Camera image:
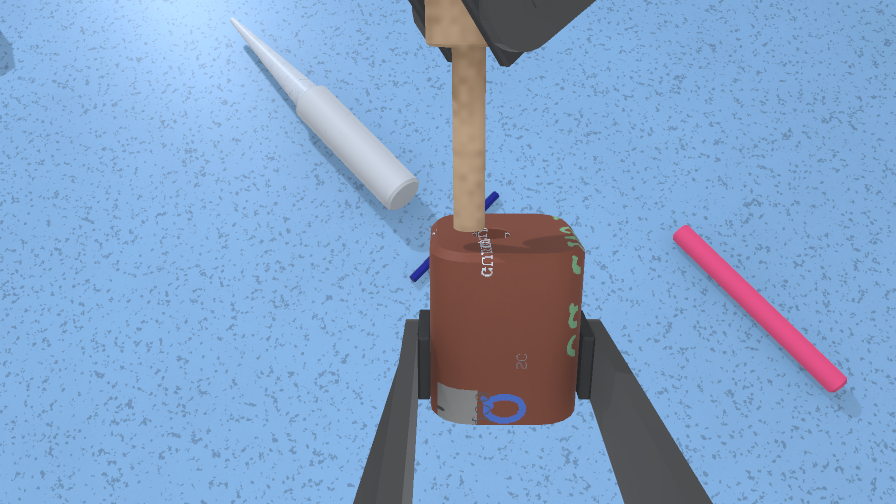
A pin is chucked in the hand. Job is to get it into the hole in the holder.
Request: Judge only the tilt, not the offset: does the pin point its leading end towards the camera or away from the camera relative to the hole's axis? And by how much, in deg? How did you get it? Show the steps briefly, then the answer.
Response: If it were straight, the pin would be seen about 74° from end-on
It's seen about 72° from end-on
Its back end leans 74 - 72 = 2° towards the camera, so its leading end points away from the camera
So: Away, 2 degrees
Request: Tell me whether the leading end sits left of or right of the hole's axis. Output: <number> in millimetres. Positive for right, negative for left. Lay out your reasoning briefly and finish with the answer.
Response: Leading end at [469, 227], hole at [491, 232]
Gap along the axis ≈ 3.8 mm
Pushed straight in, it lands at [468, 246]
Its miss has a component of 22.4 px left
Scale that way ≈ 5.02 px/mm
Offset = 22.4 / 5.02 = 4.5 mm
So: -4.5
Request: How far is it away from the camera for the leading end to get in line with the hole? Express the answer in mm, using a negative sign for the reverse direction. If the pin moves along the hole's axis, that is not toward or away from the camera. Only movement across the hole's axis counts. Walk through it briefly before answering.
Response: Leading end at [469, 227], hole at [491, 232]
Gap along the axis ≈ 3.8 mm
Pushed straight in, it lands at [468, 246]
Its miss has a component of 13.6 px towards the camera
Scale that way ≈ 1.46 px/mm
Offset = 13.6 / 1.46 = 9.3 mm
So: 9.3
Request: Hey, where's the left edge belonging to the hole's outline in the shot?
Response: [472, 232]
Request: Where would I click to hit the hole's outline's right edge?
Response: [510, 233]
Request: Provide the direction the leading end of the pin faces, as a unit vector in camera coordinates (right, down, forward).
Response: [0.01, 0.94, 0.35]
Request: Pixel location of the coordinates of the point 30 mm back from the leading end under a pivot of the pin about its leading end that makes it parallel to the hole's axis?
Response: [471, 64]
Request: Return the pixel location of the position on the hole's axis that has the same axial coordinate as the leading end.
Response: [492, 214]
